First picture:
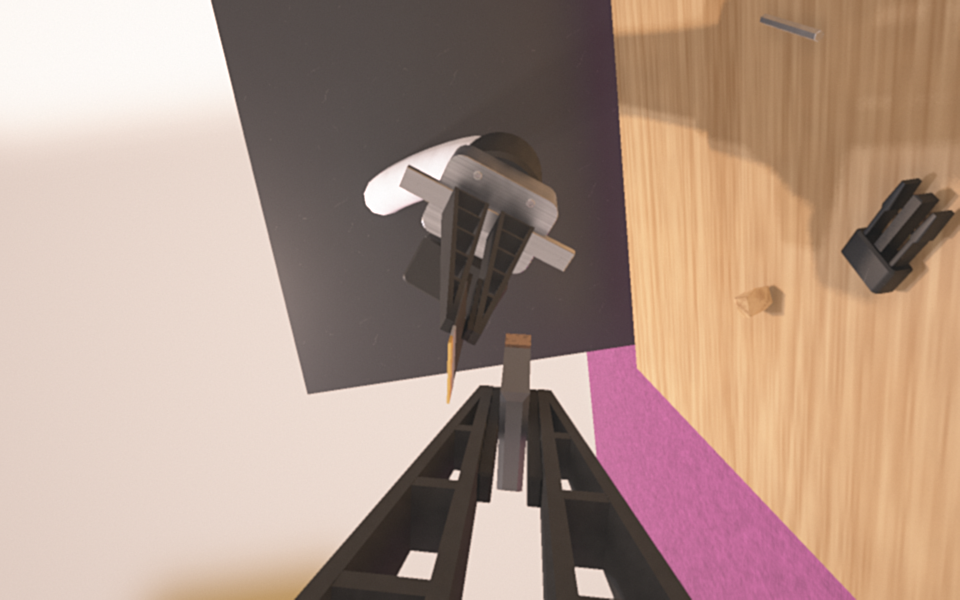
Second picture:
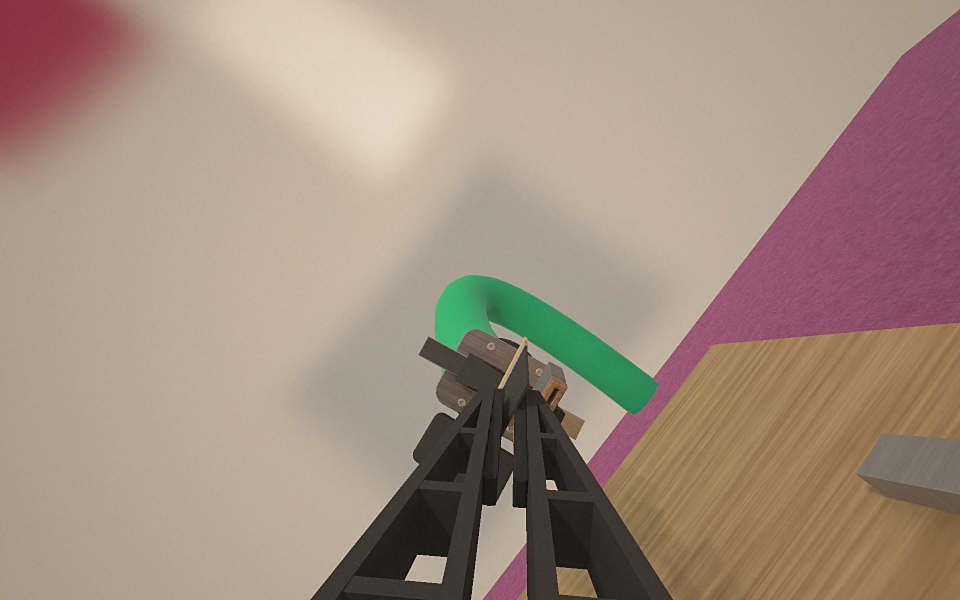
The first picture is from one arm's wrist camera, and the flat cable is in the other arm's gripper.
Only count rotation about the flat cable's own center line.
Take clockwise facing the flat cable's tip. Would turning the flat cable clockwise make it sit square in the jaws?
Yes
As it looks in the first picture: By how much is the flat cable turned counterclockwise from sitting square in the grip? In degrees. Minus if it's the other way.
24
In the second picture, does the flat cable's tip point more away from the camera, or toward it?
Away
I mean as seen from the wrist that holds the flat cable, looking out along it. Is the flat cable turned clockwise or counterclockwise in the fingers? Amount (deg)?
Clockwise, 24 degrees
